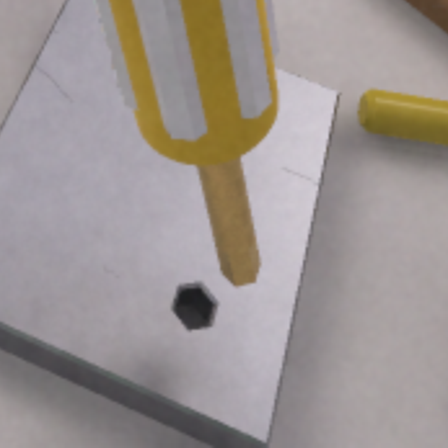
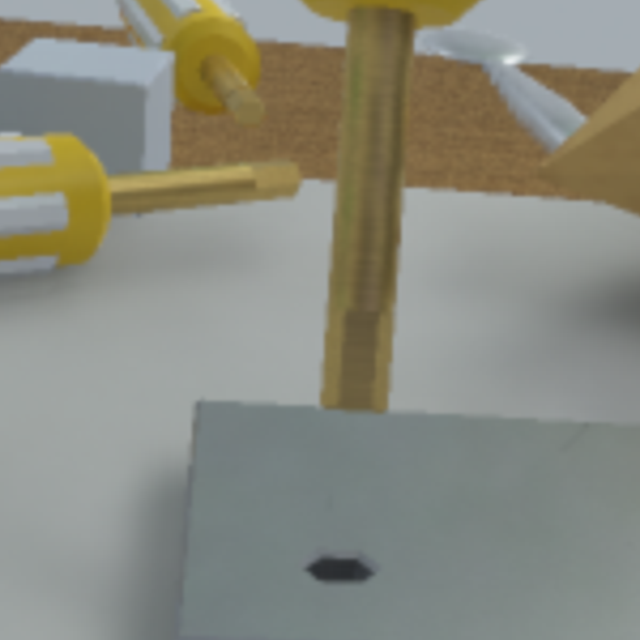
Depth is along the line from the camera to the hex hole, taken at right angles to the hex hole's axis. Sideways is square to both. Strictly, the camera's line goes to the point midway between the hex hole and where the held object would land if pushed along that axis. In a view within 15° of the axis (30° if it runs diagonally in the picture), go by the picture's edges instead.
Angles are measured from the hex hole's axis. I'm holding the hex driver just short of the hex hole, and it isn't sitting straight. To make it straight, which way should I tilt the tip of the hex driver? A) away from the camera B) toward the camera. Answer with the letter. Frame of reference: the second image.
A
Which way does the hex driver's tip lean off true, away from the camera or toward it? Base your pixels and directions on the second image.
Toward
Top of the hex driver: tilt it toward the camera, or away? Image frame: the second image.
Toward
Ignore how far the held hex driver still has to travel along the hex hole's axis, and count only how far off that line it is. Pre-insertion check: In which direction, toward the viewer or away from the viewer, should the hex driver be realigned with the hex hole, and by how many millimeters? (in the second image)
Away from the viewer, 4 mm
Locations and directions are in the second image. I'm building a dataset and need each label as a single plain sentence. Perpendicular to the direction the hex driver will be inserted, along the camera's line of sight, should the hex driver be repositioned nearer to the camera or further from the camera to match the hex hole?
It should be repositioned further from the camera.
